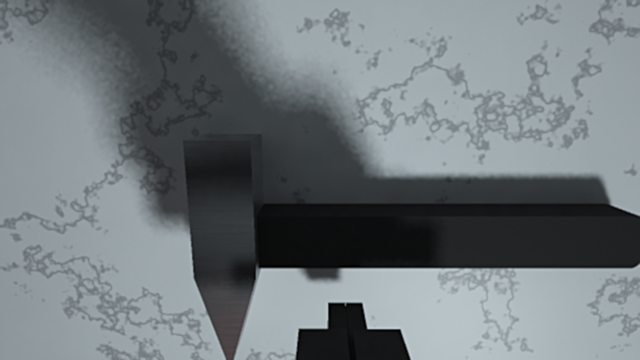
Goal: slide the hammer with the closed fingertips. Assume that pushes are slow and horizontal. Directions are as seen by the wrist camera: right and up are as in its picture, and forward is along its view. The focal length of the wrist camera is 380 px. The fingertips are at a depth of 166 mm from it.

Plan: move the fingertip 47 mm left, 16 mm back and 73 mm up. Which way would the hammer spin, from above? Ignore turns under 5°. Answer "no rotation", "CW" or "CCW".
CCW

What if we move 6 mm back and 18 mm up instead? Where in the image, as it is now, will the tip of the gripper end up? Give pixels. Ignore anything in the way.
(345, 279)

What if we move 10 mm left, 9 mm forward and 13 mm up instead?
(321, 280)

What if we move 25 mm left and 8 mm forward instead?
(289, 310)

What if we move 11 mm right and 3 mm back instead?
(370, 318)
